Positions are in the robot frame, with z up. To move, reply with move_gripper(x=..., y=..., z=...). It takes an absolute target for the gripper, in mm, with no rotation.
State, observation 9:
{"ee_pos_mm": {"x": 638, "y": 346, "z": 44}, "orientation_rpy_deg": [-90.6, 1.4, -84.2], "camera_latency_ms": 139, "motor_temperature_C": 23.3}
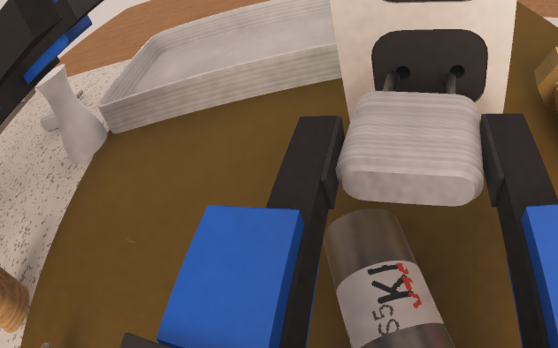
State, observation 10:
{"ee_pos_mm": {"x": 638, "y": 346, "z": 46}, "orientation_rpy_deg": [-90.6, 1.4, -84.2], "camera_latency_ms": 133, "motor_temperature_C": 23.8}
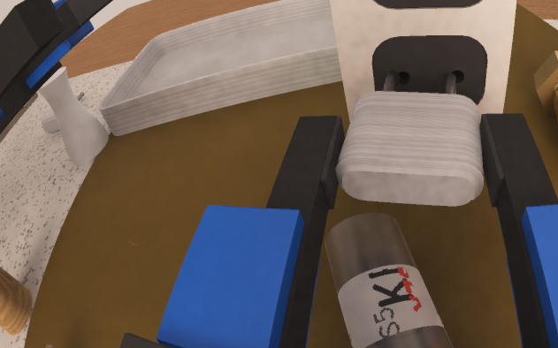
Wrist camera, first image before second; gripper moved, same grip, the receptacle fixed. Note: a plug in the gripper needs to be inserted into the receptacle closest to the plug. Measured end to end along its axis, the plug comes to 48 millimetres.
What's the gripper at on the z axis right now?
46
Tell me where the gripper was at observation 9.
{"x": 638, "y": 346, "z": 44}
